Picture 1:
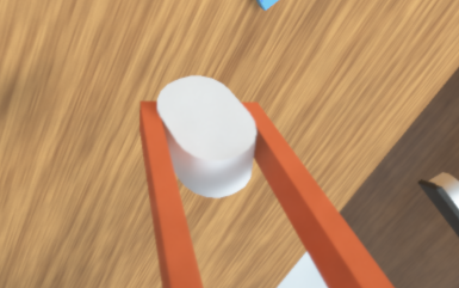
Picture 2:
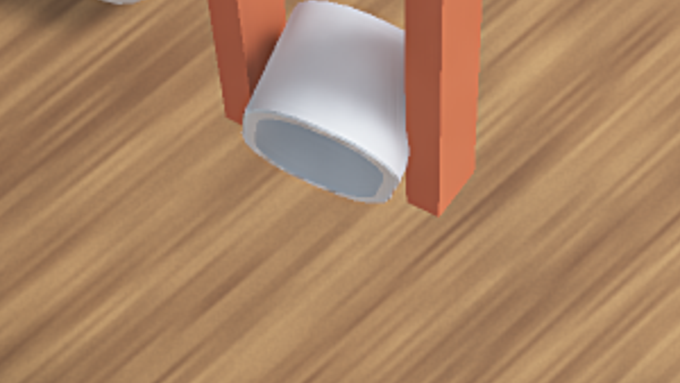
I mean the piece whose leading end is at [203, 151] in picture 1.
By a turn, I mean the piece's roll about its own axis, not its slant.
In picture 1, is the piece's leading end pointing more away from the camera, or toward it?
Away
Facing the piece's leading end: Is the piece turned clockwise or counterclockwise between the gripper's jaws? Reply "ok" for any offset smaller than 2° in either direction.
Clockwise
